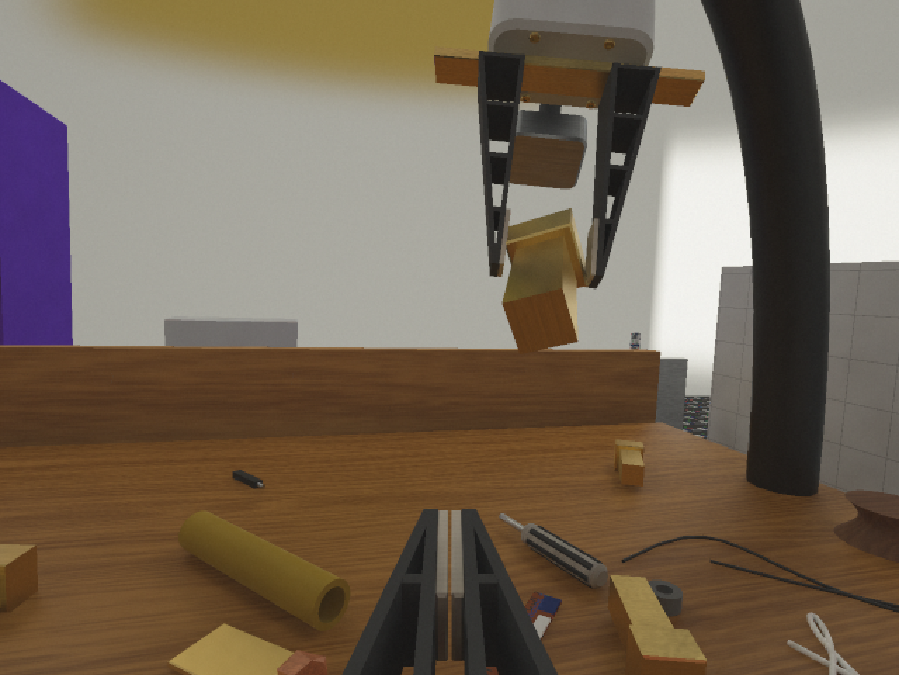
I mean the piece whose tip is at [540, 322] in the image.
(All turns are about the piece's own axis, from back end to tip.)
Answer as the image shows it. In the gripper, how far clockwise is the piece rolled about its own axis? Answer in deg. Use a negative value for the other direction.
-25

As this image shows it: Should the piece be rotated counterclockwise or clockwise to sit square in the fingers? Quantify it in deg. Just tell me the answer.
Clockwise, 25 degrees

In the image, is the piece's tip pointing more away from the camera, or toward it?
Toward
